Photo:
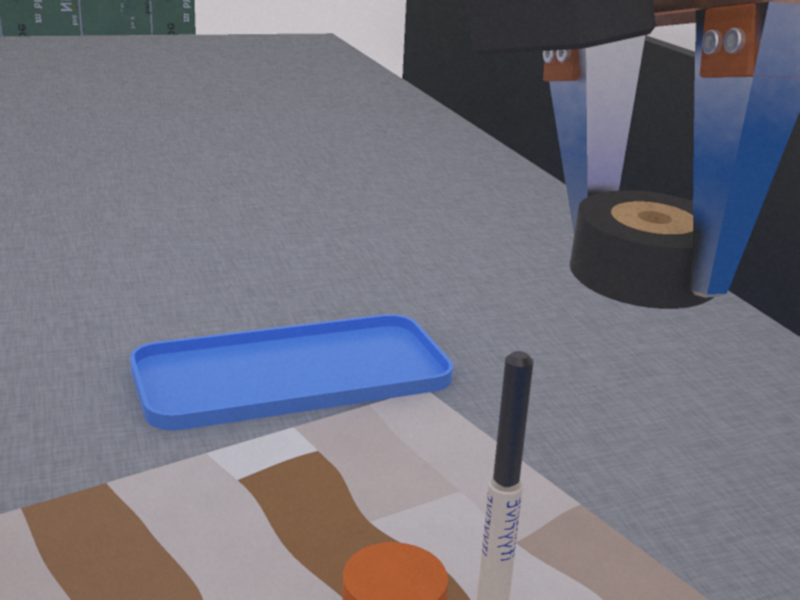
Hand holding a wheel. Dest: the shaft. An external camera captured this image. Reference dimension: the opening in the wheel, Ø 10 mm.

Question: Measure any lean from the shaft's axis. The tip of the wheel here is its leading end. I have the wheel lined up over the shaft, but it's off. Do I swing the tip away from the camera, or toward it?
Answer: Toward the camera.
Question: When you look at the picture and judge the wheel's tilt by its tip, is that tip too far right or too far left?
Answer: The tip is too far left.
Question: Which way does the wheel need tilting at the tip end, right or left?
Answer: Right
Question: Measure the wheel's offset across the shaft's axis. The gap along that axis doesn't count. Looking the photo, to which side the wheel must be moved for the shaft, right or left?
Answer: Left
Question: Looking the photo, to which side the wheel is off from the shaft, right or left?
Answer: Right
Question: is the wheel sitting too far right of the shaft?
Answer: yes
